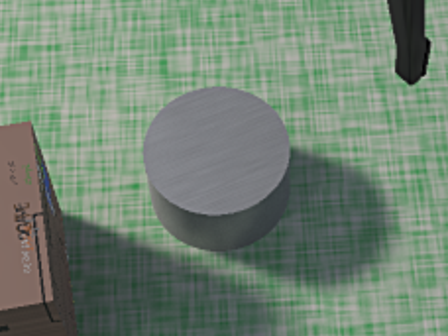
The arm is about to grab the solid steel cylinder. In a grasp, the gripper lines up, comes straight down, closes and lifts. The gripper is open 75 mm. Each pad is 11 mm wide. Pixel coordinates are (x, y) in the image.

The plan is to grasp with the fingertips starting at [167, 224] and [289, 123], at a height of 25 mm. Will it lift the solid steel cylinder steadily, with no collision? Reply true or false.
true
